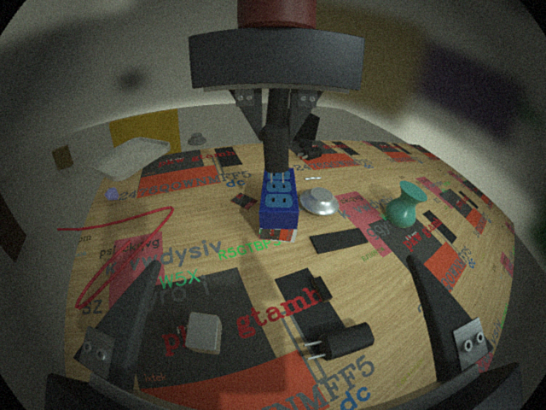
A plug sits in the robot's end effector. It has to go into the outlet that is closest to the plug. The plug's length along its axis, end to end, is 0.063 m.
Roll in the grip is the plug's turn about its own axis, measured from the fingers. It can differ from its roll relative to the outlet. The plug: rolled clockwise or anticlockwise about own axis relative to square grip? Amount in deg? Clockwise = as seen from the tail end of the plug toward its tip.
Can't tell exactly from this view: somewhere between 15.0° clockwise and 16.0° anticlockwise. I'd look again from closer, or from another side.
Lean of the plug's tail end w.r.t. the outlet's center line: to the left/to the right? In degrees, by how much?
left, 2.7°
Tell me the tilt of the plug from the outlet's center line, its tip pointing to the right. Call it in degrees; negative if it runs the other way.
2.7
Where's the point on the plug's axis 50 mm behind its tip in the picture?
(275, 139)
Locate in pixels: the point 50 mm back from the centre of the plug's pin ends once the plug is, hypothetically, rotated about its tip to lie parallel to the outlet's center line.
(278, 139)
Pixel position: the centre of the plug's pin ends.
(277, 181)
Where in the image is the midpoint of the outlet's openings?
(278, 200)
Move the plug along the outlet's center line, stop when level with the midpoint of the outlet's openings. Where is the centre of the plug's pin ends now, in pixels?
(277, 195)
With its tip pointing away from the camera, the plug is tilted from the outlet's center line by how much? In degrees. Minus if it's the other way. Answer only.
-0.5
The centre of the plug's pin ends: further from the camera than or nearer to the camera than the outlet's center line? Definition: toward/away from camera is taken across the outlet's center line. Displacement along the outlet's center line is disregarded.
further
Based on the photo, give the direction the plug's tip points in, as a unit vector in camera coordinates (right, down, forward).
[0.04, 0.78, 0.63]
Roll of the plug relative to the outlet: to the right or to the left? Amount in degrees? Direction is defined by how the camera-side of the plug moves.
Hard to tell from this view: probably between 12.0° left and 18.0° right. I'd look again from closer, or from another side.
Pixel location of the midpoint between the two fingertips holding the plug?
(275, 140)
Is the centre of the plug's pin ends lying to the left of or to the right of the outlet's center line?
left
